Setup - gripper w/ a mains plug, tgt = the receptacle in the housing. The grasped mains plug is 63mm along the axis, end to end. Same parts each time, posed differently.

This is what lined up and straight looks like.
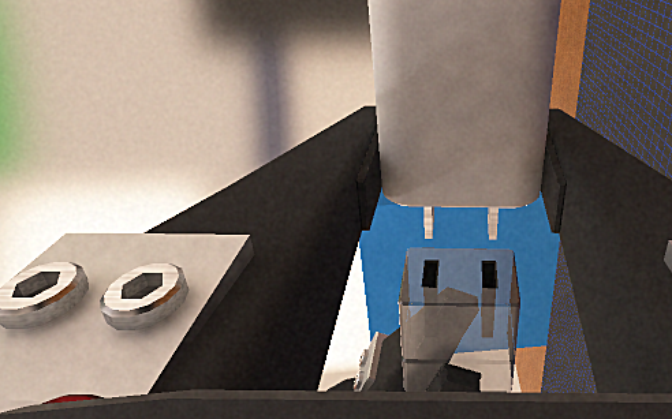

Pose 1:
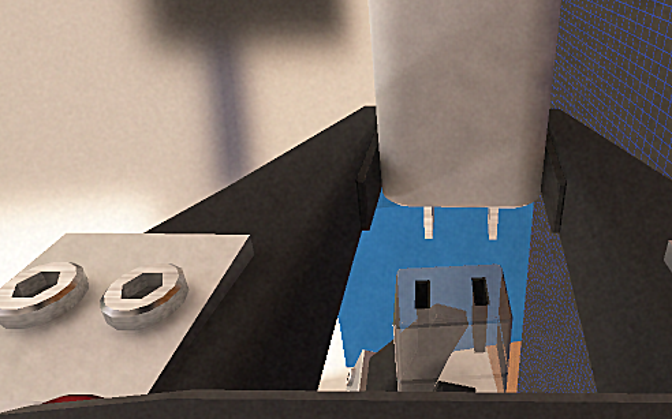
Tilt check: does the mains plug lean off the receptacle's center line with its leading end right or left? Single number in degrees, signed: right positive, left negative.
0
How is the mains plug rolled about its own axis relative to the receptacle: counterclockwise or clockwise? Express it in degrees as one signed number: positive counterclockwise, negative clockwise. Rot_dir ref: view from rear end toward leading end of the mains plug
-5

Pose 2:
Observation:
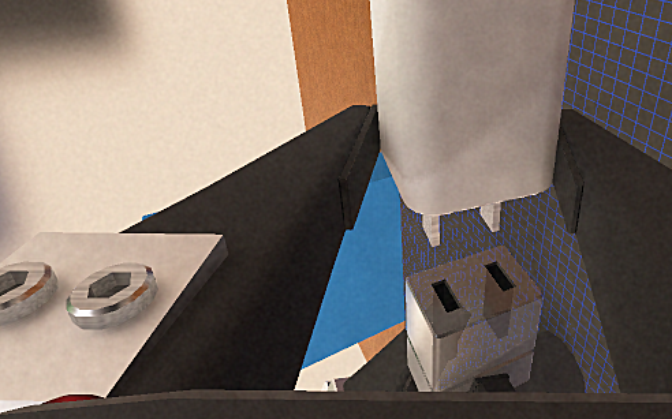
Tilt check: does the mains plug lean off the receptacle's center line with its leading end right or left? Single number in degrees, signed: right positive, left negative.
1
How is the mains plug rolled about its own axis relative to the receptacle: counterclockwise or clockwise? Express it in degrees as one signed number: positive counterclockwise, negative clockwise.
-6
